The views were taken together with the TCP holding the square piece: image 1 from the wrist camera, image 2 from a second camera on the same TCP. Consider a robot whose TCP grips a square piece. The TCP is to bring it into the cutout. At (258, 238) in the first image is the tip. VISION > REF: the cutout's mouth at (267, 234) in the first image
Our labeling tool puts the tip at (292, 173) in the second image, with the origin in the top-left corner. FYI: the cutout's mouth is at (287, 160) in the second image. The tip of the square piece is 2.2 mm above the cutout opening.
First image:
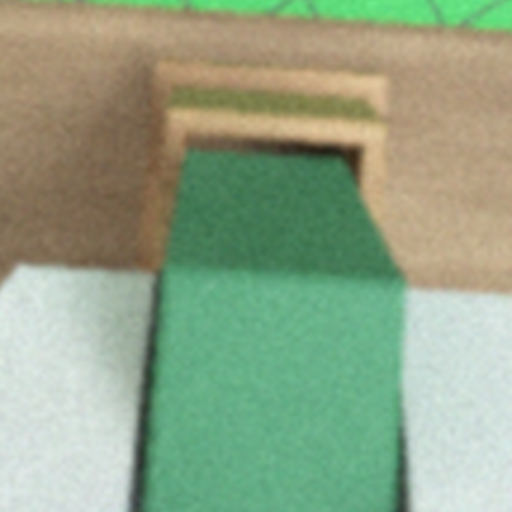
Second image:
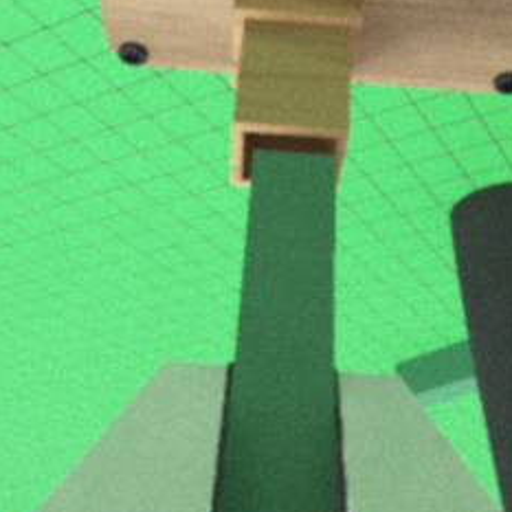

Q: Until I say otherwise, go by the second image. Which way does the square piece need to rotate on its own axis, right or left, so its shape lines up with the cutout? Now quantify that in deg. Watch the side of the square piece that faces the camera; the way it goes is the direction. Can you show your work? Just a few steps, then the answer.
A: Across its tip, its midline runs from (252, 170) to (331, 175)
Matched to the cutout, that would run from (252, 170) to (331, 175)
So it's rolled about 0°
=> 0°
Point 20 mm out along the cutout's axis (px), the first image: (274, 285)
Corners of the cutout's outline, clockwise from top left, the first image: (186, 133), (362, 145), (351, 337), (170, 326)
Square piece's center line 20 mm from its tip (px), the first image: (263, 292)
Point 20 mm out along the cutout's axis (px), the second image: (280, 281)
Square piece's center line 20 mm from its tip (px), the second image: (285, 296)
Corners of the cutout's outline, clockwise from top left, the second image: (243, 132), (337, 139), (327, 187), (241, 181)
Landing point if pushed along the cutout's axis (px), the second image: (292, 161)
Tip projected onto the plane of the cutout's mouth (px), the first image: (257, 234)

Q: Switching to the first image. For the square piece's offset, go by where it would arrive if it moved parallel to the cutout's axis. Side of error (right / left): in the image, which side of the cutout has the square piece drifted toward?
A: Left

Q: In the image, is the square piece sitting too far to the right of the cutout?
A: No
